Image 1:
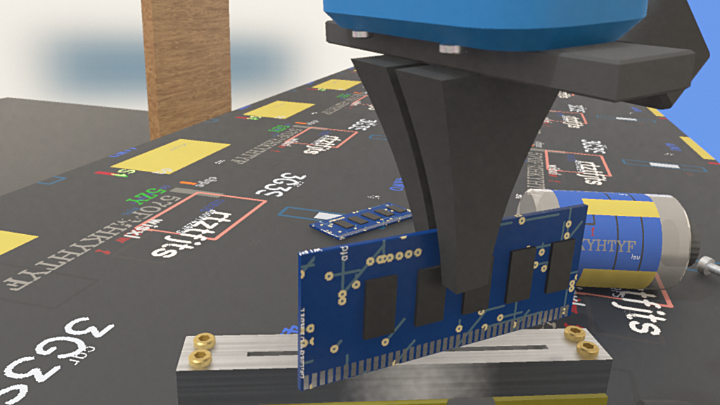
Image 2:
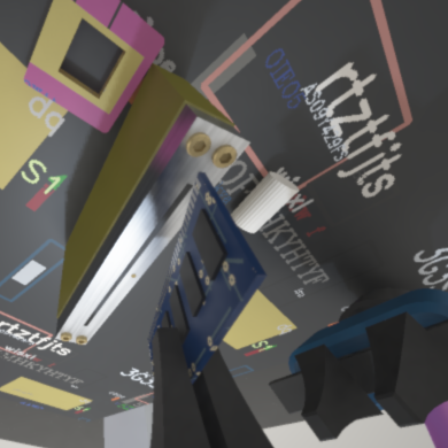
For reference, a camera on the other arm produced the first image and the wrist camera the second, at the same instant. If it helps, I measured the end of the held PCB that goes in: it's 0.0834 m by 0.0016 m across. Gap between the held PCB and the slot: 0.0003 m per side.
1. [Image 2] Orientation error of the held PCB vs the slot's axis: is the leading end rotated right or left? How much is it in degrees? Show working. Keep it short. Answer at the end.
Leading end at (167, 279)
30 mm back along its center line: (189, 365)
If it were straight, that would be at (189, 365)
The difference has a component of 0.7 px left
At about 3.83 px/mm, that's 0.7 / 3.83 = 0.2 mm
Its back end leans asin(0.2 / 30) = 0° that way
So: 0°

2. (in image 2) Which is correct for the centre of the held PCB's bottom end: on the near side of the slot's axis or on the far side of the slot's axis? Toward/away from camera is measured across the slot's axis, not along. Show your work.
Image 2: leading end at (167, 279), slot at (124, 272)
Image 1: leading end at (449, 348), slot at (401, 350)
Let g be the gap along the axis, d the offset away from image 2's camera, and s the offset to the right in image 2
s ≈ 15.0 mm
In image 2 it looks 3.7 mm out along the axis: 0.76 g + 0.65 d - 0.06 s = 3.7
In image 1 it looks 1.7 mm out along the axis: 0.85 g - 0.4 d - 0.35 s = 1.7
Solving: g = 7.4 mm, d = -1.6 mm
So: near side

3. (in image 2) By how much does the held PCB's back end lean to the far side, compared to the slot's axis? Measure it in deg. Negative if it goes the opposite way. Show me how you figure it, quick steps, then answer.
If it were straight, the held PCB would be seen about 52° from end-on
It's seen about 52° from end-on
Its back end leans 52 - 52 = 0°
So: 0

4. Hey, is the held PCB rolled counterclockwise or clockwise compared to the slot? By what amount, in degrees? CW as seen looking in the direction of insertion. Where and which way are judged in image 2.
22° counterclockwise

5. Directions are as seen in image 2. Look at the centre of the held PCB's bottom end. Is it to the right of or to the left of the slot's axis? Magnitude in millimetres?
15.0 mm right

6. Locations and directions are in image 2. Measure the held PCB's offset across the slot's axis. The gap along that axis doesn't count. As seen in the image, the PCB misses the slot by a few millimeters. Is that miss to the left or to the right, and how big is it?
To the right, 15.0 mm
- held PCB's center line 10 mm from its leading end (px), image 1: (453, 313)
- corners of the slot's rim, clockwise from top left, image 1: (252, 351), (541, 345), (544, 349), (252, 356)
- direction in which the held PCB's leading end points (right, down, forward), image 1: [-0.03, 0.95, 0.32]
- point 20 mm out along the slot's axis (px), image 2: (129, 318)
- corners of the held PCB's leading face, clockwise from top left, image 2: (195, 178), (202, 178), (151, 336), (148, 335)
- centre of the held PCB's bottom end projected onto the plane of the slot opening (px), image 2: (163, 263)
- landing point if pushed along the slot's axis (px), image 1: (447, 373)
